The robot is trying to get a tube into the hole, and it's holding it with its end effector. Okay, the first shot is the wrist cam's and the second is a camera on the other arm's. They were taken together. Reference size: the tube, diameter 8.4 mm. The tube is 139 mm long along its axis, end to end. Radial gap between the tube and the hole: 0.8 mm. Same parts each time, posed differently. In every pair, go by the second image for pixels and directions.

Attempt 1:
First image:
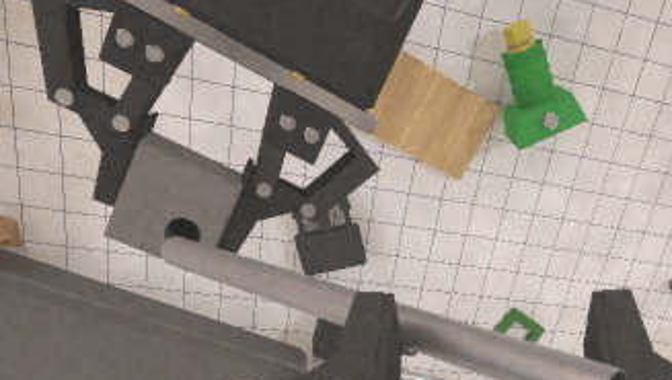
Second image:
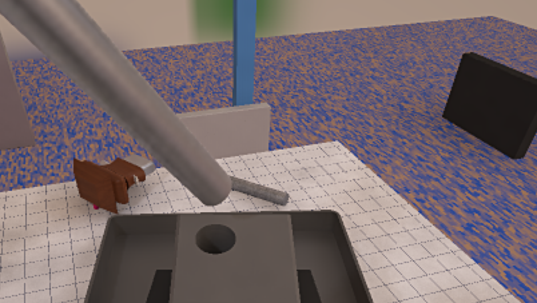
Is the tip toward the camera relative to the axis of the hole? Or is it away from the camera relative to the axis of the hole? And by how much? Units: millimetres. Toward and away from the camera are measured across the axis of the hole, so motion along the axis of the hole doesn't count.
Away, 2.1 mm

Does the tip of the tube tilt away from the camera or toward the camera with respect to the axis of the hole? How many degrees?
Away, 15°
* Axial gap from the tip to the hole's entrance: 13.5 mm

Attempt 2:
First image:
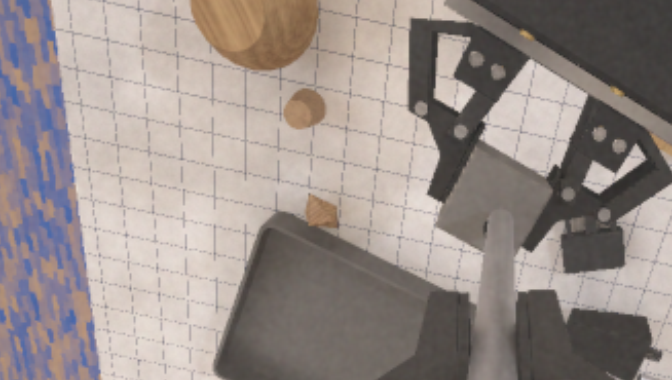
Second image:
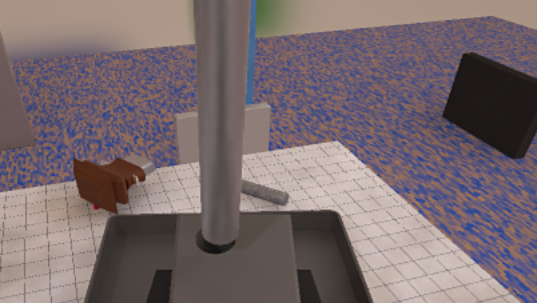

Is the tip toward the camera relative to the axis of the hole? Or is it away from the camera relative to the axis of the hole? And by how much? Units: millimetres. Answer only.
Toward, 4.1 mm

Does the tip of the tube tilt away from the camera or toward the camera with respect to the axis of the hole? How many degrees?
Toward, 2°
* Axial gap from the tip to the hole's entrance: 6.6 mm

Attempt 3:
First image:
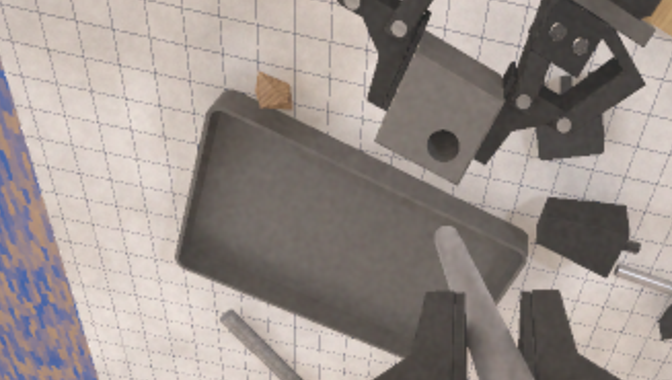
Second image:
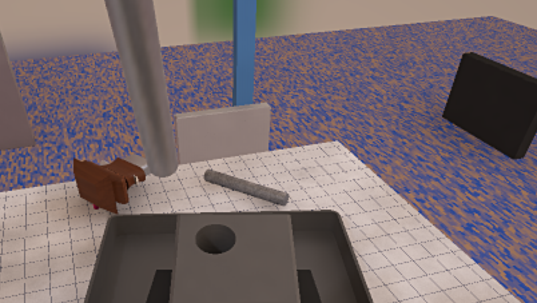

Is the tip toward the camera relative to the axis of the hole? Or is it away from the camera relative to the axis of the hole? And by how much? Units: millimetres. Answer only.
Away, 27.5 mm

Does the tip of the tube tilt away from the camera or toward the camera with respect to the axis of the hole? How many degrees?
Away, 16°
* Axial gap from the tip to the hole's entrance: 2.1 mm

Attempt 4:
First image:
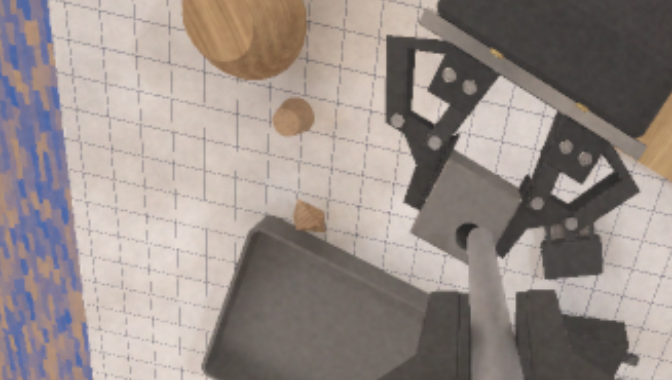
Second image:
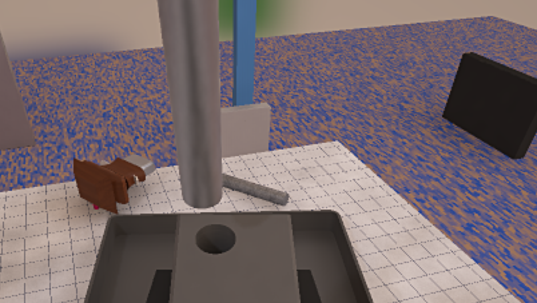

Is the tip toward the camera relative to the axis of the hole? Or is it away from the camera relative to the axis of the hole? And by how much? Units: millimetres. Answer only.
Toward, 4.4 mm

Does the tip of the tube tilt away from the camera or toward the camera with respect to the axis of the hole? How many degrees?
Away, 2°
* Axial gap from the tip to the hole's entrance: 17.8 mm
